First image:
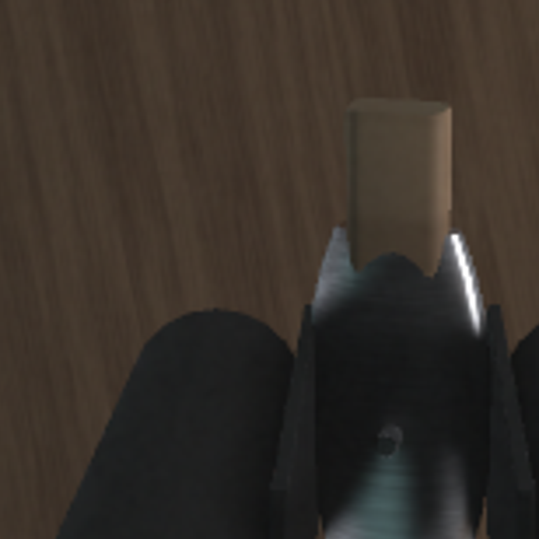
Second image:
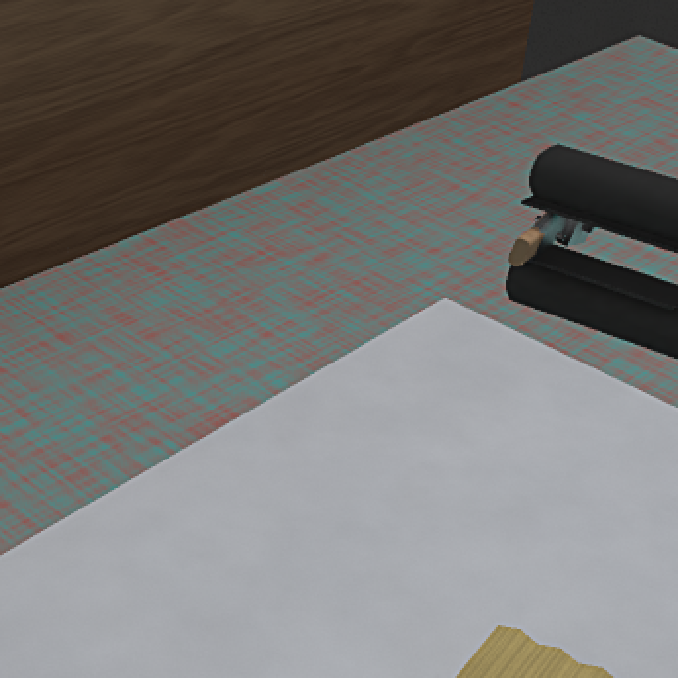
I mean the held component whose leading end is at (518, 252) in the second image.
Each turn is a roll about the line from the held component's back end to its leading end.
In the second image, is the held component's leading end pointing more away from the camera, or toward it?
Toward
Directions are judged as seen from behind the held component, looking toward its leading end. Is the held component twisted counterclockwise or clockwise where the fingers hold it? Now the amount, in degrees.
11° counterclockwise
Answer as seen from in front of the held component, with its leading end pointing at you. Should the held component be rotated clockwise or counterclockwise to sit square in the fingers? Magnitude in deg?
11° counterclockwise
